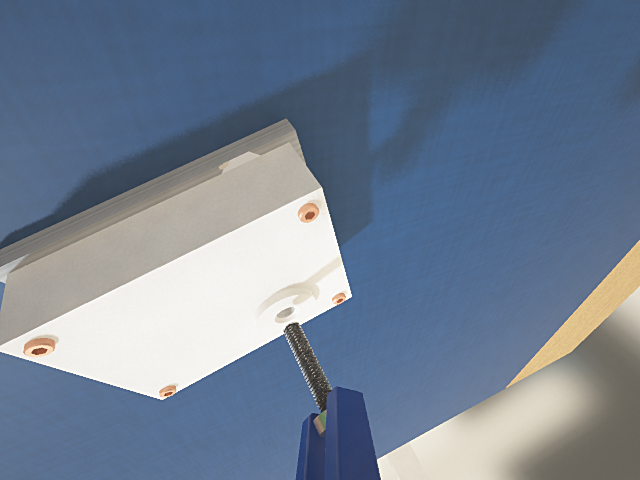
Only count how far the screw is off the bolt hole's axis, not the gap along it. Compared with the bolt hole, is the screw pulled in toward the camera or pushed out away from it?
Pulled in

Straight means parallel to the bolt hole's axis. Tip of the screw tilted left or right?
Left

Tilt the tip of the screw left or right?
Right
